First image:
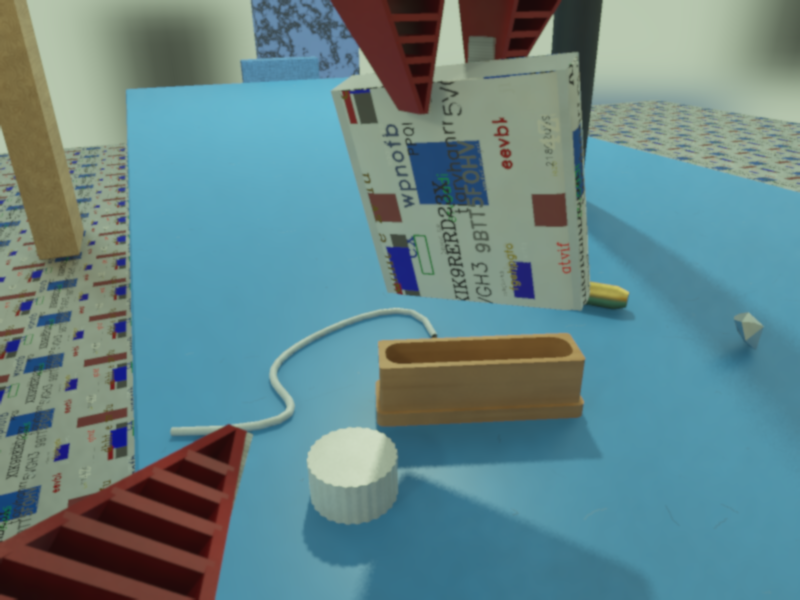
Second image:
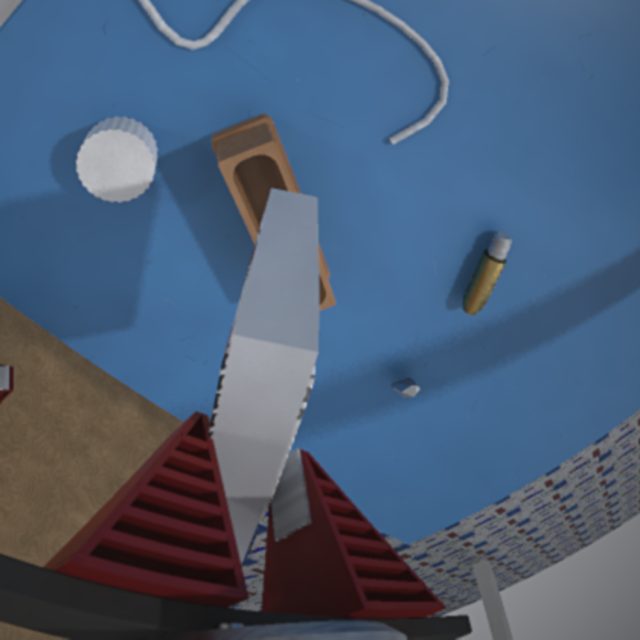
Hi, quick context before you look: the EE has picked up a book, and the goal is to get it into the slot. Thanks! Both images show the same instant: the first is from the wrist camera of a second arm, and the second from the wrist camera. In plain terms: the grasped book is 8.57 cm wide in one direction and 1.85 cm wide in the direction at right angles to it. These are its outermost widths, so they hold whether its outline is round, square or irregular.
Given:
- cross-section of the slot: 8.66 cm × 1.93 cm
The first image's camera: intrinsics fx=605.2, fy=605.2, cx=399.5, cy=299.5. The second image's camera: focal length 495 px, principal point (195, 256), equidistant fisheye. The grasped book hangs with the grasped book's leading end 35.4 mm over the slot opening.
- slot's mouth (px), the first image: (478, 349)
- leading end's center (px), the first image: (484, 289)
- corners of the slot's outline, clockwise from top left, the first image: (384, 343), (564, 336), (577, 356), (386, 364)
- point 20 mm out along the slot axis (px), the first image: (480, 311)
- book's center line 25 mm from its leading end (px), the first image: (475, 238)
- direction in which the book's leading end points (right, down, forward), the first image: [0.22, 0.80, 0.56]
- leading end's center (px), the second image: (272, 296)
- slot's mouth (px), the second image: (284, 241)
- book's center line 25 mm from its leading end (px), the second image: (266, 332)
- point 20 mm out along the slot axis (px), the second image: (291, 266)
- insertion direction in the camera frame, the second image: [0.00, -0.56, 0.83]
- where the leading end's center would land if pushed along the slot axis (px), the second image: (262, 247)
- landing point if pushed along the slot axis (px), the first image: (480, 361)

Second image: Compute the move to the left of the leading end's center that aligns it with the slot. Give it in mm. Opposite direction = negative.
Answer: -10

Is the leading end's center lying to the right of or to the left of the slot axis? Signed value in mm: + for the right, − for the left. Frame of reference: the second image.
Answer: -10

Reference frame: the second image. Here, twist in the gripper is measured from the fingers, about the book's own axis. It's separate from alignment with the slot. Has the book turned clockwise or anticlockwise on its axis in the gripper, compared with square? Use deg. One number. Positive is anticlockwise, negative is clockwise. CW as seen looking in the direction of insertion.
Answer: 27

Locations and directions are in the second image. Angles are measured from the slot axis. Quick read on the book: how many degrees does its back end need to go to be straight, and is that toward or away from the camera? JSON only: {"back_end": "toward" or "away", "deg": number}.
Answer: {"back_end": "away", "deg": 11}

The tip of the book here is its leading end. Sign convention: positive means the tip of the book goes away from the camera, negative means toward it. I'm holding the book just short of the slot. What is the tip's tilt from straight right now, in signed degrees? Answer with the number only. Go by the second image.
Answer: 11

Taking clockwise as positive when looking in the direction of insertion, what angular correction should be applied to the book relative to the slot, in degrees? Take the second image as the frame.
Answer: -30°
